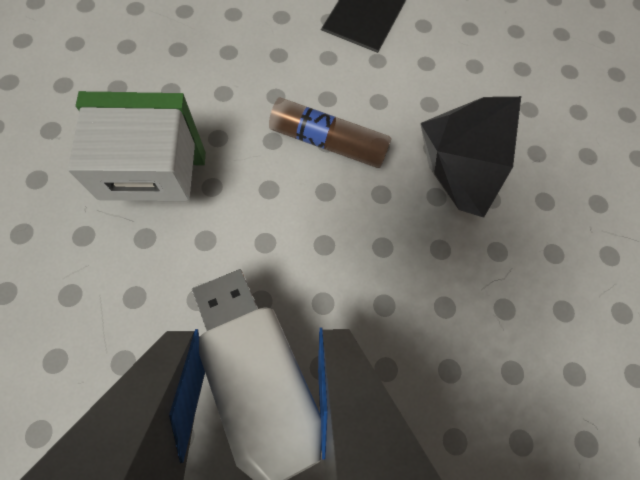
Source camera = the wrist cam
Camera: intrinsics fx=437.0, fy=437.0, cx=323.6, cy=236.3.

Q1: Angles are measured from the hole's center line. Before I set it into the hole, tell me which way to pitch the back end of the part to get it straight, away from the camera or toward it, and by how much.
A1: Away from the camera by 18.8°
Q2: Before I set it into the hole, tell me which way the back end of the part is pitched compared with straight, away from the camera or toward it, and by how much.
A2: Toward the camera by 18.8°
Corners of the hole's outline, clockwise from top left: (103, 182), (154, 182), (160, 191), (111, 190)
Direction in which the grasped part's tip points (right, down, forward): [-0.43, -0.77, 0.47]
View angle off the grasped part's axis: 61.4°
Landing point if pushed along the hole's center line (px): (224, 188)
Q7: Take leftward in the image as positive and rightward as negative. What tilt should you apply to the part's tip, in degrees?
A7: -19.4°
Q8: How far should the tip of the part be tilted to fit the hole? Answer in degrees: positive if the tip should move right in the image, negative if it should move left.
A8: +19.4°
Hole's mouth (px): (132, 186)
